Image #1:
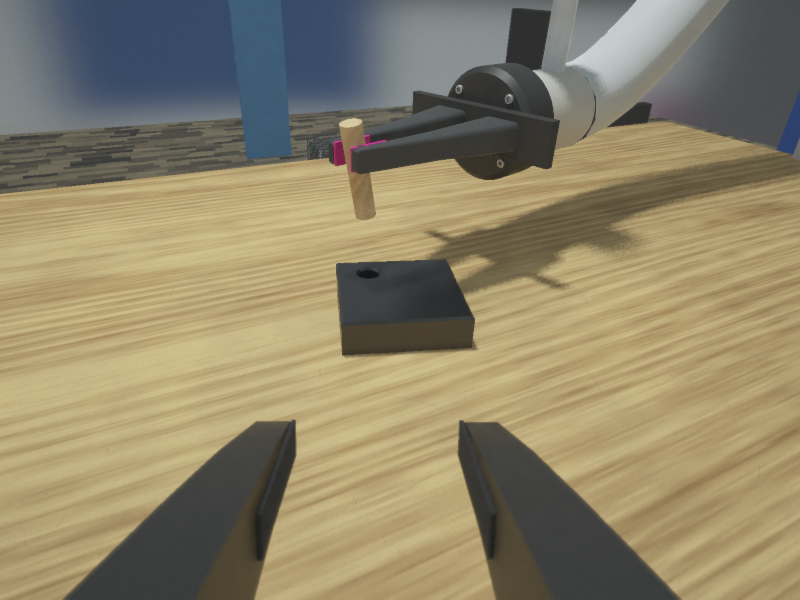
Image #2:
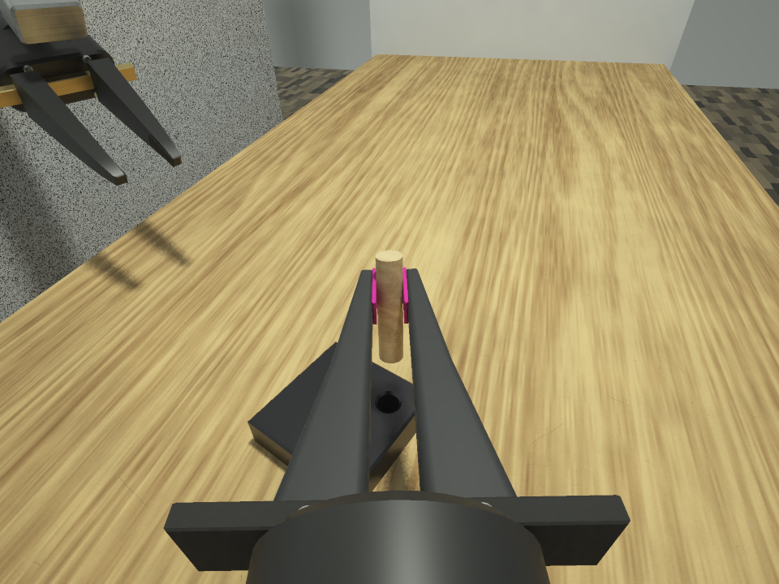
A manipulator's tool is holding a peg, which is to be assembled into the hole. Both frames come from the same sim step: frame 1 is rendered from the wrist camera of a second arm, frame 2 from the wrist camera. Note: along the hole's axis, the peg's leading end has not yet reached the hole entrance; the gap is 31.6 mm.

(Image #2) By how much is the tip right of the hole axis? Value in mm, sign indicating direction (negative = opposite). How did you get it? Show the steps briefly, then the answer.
Tip at [391, 355], hole at [388, 402]
Gap along the axis ≈ 31.6 mm
Pushed straight in, it lands at [392, 401]
Its miss has a component of 4.0 px right
Scale that way ≈ 2.14 px/mm
Offset = 4.0 / 2.14 = 1.9 mm
Answer: 1.9

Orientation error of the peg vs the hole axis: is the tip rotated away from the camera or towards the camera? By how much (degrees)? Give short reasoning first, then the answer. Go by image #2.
If it were straight, the peg would be seen about 42° from end-on
It's seen about 53° from end-on
Its rear end leans 53 - 42 = 11° away from the camera, so its tip points towards the camera
Answer: 11 deg towards
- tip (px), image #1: [365, 214]
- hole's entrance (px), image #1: [368, 272]
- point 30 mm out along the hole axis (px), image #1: [368, 218]
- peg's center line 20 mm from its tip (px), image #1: [359, 177]
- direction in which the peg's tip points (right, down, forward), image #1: [0.10, 0.78, 0.62]
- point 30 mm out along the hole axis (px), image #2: [386, 358]
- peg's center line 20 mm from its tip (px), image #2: [390, 315]
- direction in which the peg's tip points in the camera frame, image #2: [0.03, 0.88, 0.48]
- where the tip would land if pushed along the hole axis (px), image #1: [365, 271]
